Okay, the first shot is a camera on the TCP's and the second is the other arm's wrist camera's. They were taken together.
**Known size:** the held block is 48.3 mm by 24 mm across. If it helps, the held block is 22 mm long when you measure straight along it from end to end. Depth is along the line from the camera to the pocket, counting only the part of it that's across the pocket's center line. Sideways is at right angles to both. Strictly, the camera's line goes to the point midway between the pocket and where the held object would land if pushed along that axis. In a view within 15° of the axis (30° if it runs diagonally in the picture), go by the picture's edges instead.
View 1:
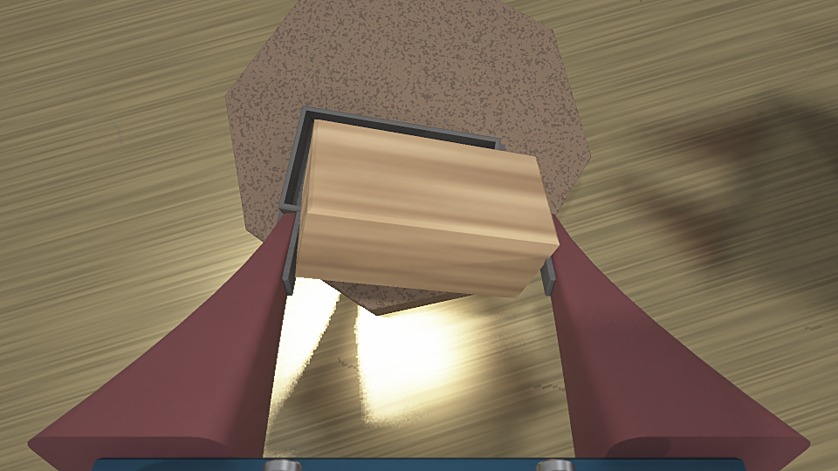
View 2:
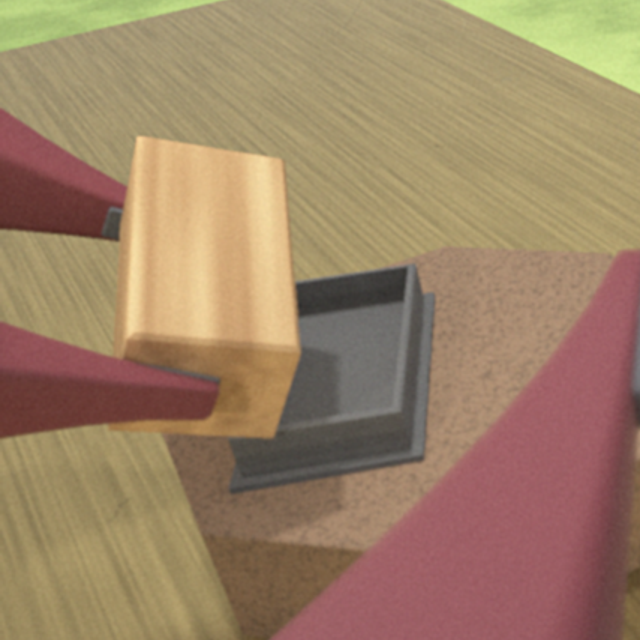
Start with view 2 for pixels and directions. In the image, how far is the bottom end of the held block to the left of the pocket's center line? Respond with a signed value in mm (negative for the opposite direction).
+21

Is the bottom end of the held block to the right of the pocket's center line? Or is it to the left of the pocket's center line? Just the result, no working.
left

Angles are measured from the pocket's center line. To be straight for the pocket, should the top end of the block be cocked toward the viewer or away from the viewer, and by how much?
Away from the viewer, 20.4°

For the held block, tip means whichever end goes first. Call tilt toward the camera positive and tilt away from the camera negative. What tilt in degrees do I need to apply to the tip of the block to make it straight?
+20.4°

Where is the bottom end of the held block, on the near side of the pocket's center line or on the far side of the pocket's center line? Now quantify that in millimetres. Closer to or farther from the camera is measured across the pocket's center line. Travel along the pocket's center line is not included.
2 mm to the near side

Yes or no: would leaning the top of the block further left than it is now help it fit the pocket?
yes

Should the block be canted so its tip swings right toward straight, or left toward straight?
Right

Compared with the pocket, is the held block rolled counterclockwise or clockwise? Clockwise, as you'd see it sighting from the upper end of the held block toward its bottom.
counterclockwise

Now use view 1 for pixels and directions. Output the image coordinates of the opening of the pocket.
[391, 172]

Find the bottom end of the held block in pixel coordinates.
[407, 244]

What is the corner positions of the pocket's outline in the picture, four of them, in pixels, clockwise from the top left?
[306, 110], [495, 141], [480, 237], [283, 203]

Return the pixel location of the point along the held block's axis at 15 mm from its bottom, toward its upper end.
[426, 201]

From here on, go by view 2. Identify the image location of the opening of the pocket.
[331, 340]

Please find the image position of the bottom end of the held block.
[192, 329]

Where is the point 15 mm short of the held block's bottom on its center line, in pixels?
[208, 267]

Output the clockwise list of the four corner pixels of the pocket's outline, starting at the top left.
[280, 285], [408, 266], [392, 406], [237, 432]

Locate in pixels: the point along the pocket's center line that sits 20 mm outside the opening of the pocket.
[303, 247]

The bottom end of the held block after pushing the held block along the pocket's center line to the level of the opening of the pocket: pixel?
[212, 382]

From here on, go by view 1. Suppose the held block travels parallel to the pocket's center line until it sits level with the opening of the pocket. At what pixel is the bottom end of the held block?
[408, 253]
